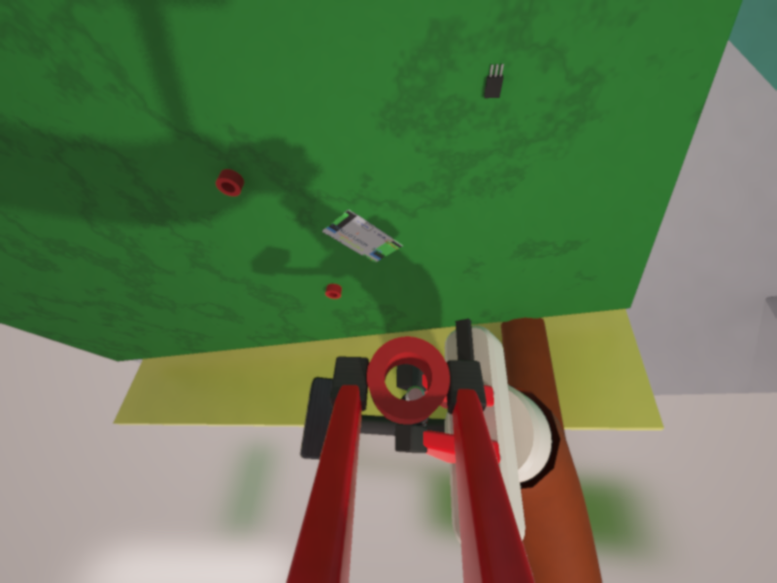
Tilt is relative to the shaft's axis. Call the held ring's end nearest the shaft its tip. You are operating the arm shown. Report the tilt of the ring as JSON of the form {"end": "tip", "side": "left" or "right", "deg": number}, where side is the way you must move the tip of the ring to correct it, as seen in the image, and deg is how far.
{"end": "tip", "side": "right", "deg": 3}
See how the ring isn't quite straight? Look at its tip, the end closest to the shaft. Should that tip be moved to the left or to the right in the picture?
Right
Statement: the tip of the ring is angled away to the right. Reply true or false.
false
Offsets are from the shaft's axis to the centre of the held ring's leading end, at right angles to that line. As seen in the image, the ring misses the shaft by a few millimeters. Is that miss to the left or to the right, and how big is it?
To the left, 3.2 mm
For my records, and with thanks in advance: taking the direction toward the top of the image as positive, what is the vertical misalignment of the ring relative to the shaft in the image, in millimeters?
+1.6 mm
